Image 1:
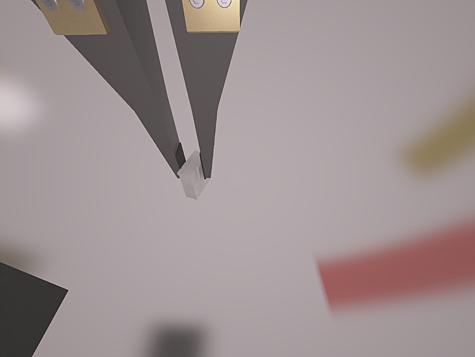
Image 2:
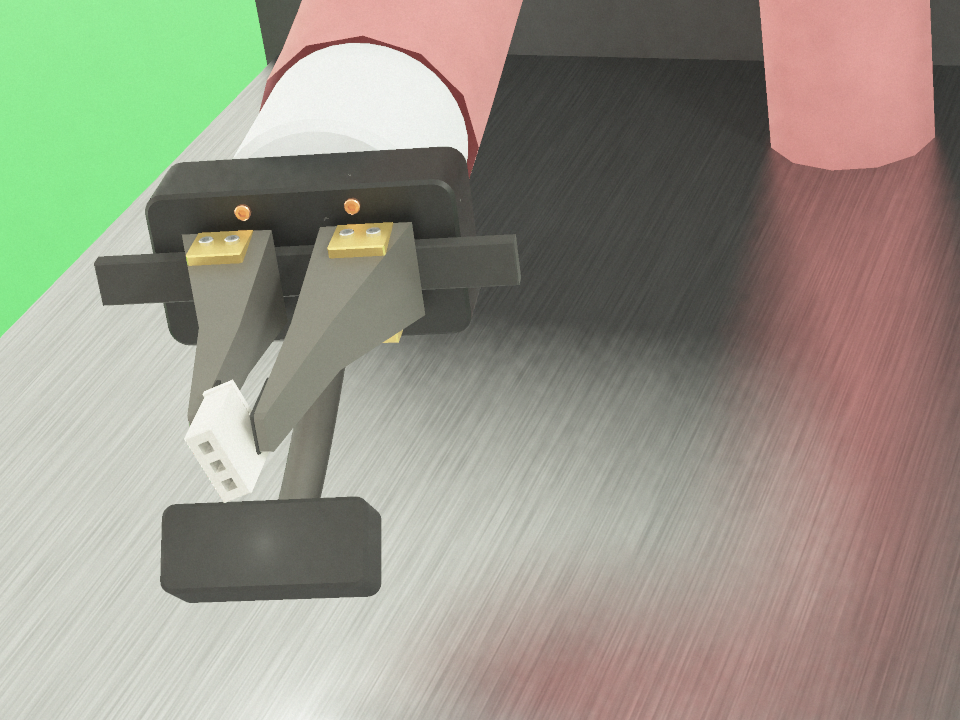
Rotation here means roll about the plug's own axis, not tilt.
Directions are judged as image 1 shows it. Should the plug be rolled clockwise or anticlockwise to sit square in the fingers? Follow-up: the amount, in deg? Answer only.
20° anticlockwise
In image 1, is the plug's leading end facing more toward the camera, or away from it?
Away
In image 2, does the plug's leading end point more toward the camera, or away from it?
Toward
